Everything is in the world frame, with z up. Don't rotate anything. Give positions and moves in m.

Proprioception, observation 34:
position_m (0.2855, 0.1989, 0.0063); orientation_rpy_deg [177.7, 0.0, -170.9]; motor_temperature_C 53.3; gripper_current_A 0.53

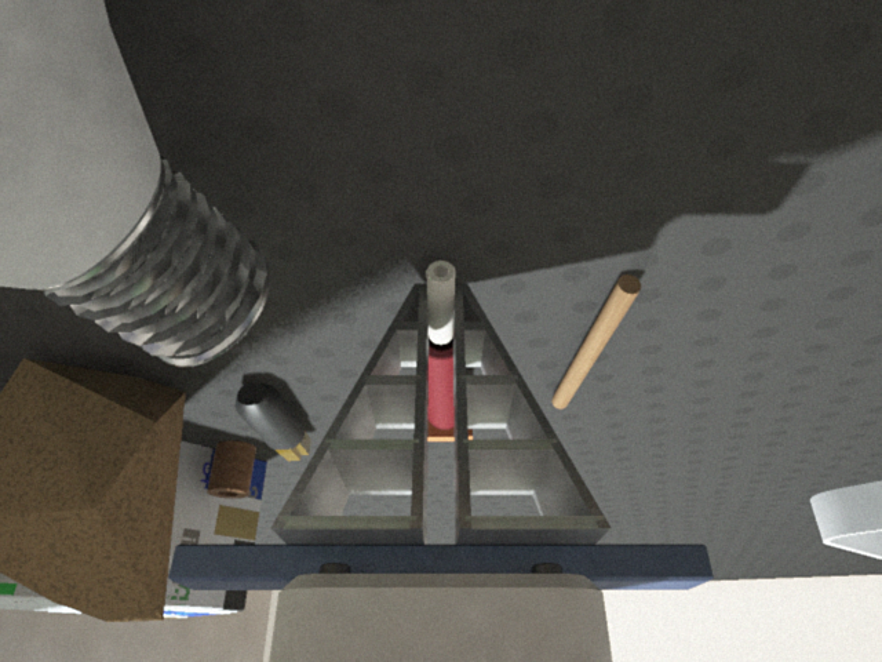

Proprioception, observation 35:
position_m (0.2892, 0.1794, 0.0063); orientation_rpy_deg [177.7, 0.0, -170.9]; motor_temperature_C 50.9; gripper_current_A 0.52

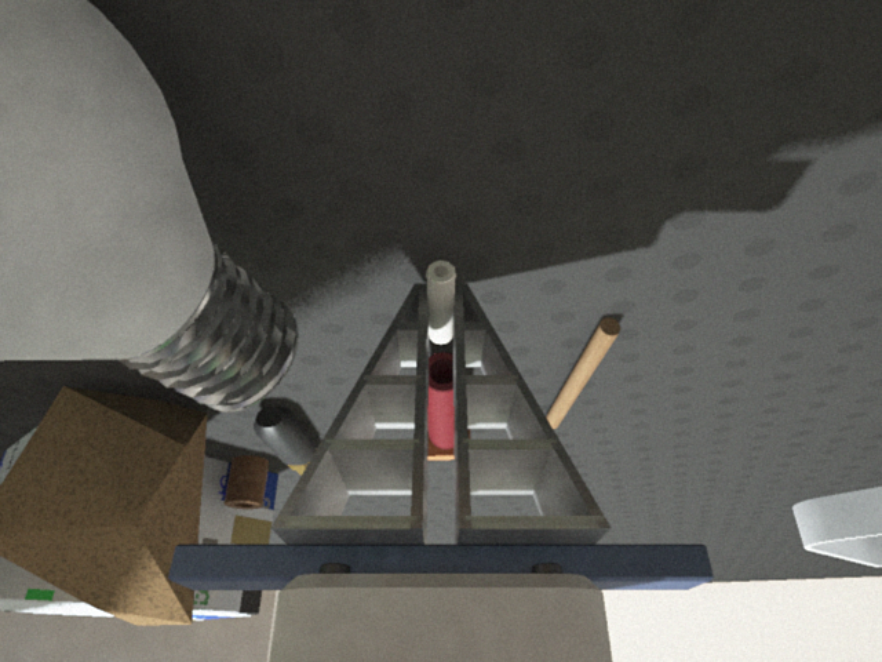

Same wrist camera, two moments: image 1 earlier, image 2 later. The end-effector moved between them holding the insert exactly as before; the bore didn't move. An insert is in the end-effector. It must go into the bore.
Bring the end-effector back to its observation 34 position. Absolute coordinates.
(0.2855, 0.1989, 0.0063)
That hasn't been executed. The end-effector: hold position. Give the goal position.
(0.2892, 0.1794, 0.0063)
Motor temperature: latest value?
50.9 C
